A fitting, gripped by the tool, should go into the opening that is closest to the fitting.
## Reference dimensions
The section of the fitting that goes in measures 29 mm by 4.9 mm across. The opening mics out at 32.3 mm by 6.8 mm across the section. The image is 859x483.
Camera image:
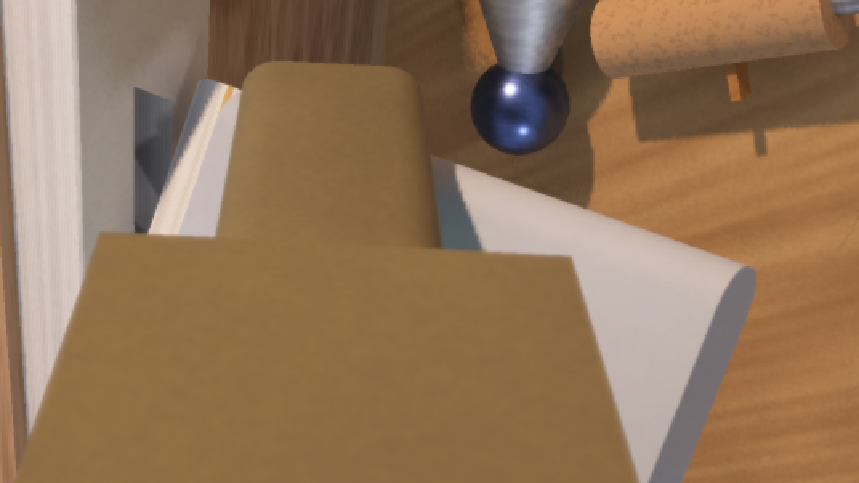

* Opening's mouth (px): [152, 191]
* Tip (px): [177, 183]
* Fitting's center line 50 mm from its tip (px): [493, 320]
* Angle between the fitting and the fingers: 51°
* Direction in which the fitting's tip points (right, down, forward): [-0.76, -0.33, 0.57]
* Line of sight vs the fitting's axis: 48°
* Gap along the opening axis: 3.2 mm
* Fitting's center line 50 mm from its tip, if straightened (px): [493, 339]
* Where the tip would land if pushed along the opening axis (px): [160, 175]
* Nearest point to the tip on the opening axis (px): [169, 199]
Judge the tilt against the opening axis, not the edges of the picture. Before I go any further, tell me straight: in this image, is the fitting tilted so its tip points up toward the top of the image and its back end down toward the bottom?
No
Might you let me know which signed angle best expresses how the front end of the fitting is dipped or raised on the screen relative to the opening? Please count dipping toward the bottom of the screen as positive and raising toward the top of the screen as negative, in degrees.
+2°
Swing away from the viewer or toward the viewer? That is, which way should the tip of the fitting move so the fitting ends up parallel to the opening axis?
Toward
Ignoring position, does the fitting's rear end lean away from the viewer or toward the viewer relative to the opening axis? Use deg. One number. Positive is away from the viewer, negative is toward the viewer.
-3
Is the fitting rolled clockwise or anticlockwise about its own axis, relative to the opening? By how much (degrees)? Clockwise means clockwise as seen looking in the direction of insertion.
Clockwise, 27°
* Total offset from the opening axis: 2.4 mm
